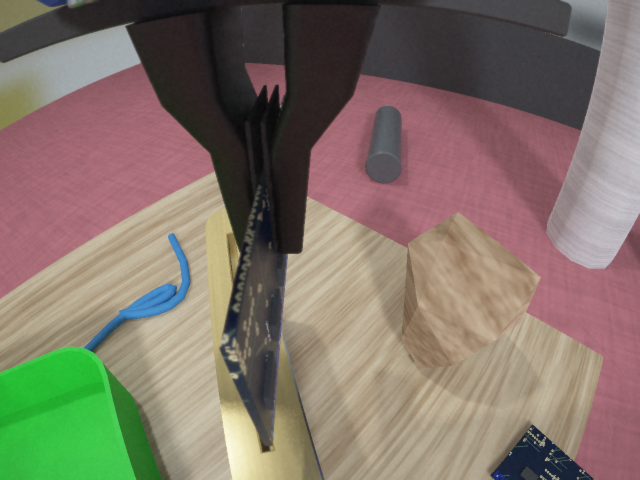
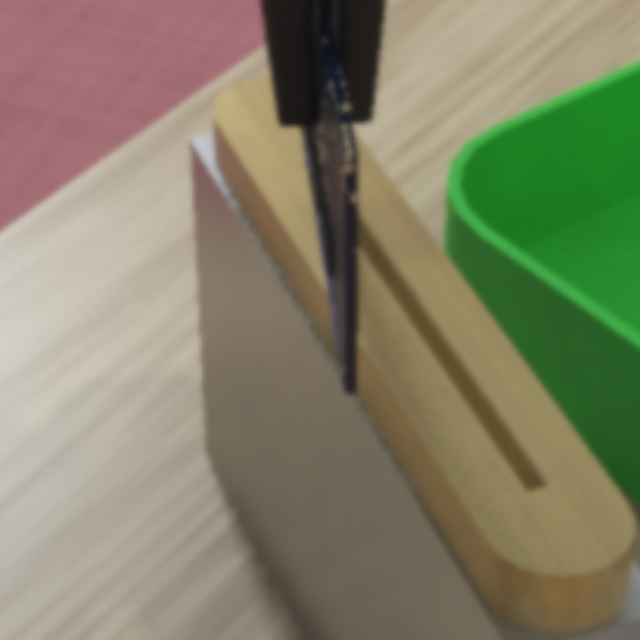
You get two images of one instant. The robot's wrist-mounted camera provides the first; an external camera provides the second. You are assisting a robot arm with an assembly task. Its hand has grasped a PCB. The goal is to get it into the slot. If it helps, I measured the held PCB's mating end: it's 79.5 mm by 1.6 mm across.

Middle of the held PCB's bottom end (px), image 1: [281, 288]
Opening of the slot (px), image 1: [242, 318]
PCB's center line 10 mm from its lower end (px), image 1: [278, 259]
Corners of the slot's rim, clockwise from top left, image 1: [226, 234], [233, 233], [272, 446], [261, 448]
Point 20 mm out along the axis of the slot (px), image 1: [229, 270]
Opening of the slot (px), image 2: [414, 308]
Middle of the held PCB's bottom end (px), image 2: [319, 211]
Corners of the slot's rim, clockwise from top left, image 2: [306, 165], [322, 162], [544, 480], [525, 485]
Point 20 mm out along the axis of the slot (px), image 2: [416, 192]
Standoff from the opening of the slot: 1.62 cm
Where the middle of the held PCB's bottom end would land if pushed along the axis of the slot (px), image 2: [320, 304]
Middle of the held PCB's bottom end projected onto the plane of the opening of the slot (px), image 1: [286, 325]
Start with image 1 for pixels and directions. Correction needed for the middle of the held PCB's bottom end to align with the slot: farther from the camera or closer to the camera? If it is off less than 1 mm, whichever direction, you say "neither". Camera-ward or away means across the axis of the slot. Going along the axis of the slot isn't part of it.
Farther
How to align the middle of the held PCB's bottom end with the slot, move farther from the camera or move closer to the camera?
Farther
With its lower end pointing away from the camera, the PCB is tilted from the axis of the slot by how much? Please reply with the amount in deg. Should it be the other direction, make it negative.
0
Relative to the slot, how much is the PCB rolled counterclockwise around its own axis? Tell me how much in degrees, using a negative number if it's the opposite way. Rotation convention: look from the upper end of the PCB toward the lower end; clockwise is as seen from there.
-15
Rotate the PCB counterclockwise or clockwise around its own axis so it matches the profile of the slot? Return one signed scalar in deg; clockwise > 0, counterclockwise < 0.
-15
